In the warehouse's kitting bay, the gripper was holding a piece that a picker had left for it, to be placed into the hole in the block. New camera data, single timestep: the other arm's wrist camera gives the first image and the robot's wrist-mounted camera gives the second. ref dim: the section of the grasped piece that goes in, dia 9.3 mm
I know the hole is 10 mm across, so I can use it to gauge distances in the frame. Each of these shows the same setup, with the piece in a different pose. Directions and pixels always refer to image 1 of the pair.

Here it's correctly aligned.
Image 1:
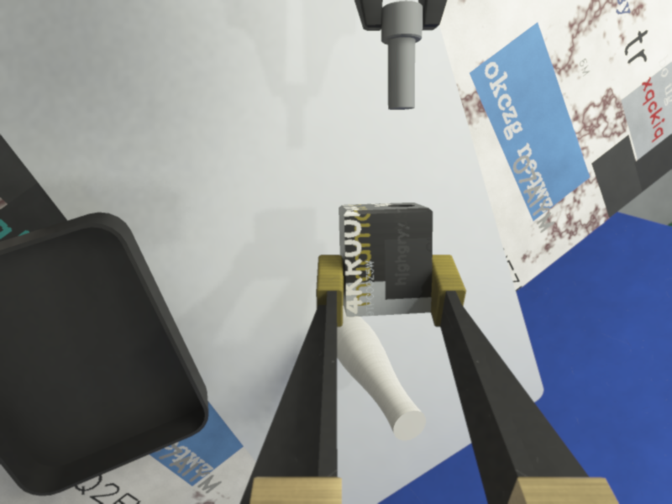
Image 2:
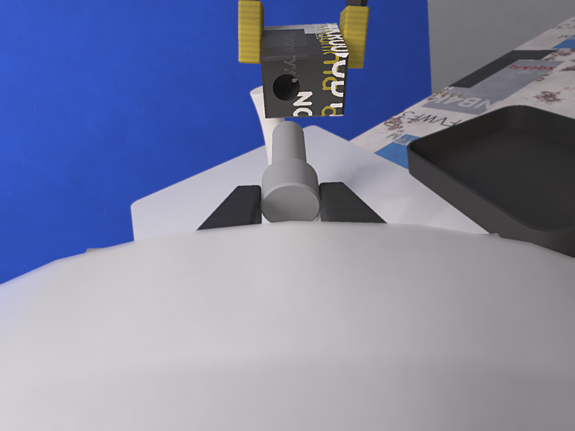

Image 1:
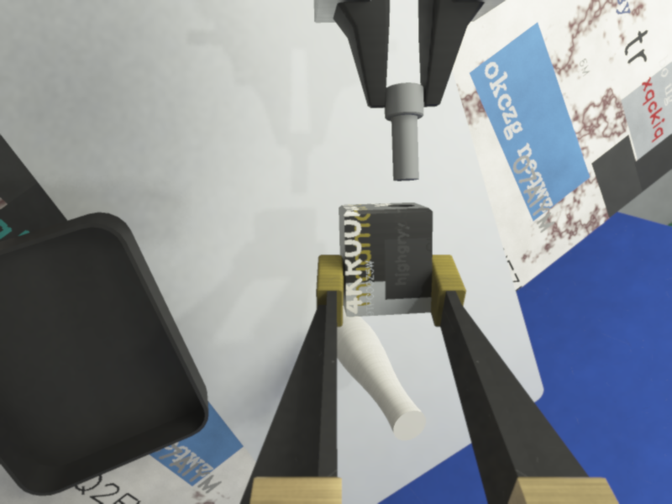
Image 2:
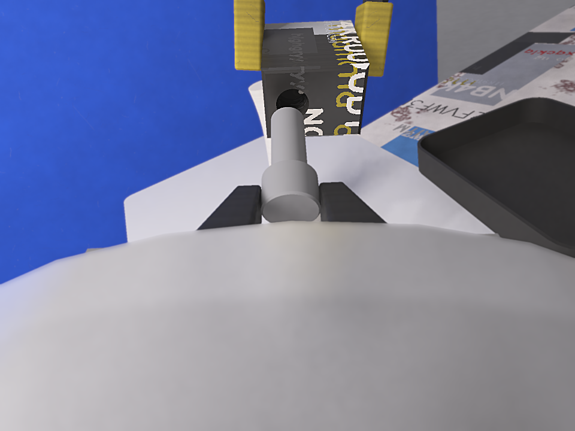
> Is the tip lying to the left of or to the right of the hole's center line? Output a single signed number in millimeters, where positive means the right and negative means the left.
2
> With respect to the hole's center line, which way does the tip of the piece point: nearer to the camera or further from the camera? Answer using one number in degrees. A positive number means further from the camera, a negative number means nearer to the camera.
-8
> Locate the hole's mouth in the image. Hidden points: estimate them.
[401, 205]
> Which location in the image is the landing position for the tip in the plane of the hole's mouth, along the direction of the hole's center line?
[405, 205]

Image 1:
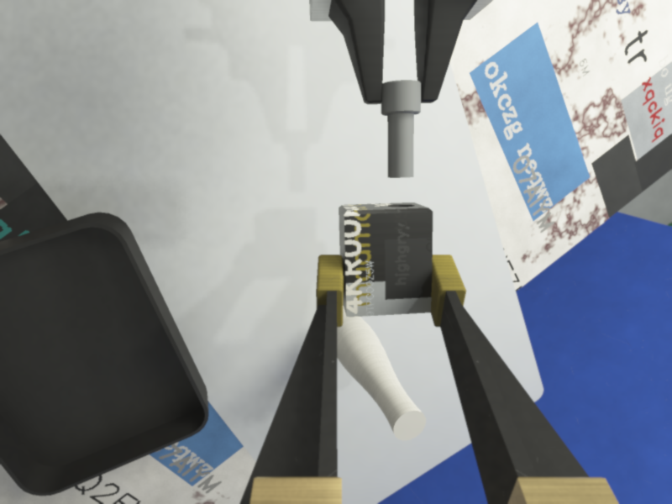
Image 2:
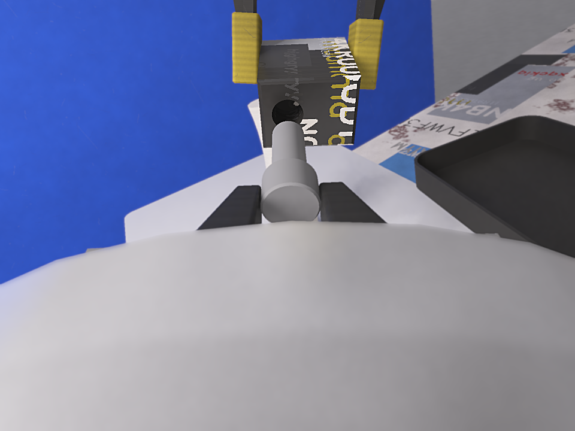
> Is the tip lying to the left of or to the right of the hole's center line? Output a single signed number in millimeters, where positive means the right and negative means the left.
0
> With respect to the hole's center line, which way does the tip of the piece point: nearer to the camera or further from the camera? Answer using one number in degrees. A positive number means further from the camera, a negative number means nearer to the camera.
0
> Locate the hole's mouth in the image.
[401, 205]
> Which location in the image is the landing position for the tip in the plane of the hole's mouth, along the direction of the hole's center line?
[400, 205]
